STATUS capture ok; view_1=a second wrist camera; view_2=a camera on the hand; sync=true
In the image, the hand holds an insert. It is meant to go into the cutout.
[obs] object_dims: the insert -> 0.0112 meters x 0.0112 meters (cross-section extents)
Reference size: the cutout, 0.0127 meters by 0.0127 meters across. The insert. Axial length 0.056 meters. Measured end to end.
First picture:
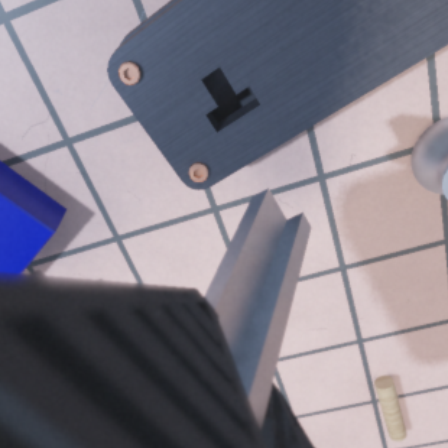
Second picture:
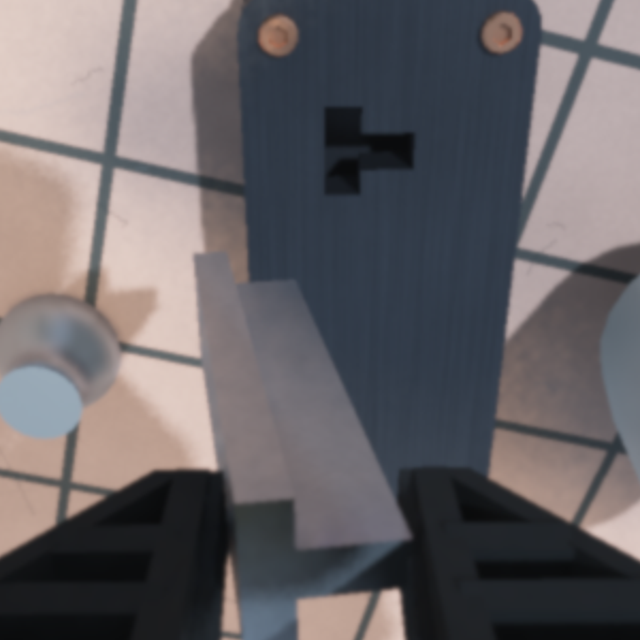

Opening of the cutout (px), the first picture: [224, 96]
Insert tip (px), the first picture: [274, 215]
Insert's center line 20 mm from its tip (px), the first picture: [255, 264]
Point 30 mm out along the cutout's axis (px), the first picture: [222, 142]
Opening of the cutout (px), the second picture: [369, 151]
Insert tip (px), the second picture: [246, 299]
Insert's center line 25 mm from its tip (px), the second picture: [271, 384]
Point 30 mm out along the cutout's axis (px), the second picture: [381, 242]
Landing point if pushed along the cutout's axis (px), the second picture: [258, 171]
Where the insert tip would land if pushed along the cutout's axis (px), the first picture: [266, 144]
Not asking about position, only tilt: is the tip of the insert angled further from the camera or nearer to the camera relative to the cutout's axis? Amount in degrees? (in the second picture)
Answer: 10 degrees further
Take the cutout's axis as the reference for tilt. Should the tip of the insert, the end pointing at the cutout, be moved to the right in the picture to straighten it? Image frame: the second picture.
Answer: Yes
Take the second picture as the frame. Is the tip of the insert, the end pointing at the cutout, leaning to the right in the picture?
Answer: No
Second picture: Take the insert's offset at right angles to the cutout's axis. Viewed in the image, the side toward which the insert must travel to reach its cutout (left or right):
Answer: Right
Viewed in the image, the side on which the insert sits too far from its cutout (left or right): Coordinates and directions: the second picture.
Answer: Left
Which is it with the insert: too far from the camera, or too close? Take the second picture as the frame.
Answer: Too far from the camera, 2.5 mm.
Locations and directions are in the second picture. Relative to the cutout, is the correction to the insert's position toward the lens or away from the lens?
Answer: Toward the lens
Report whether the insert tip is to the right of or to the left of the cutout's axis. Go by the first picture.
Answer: Right
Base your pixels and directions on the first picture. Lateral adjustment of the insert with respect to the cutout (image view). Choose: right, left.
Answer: Left
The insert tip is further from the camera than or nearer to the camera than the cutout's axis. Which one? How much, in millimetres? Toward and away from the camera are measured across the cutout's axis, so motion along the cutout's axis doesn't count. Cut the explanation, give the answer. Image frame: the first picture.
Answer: 12.4 mm further
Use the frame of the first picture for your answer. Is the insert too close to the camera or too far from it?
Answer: Too far
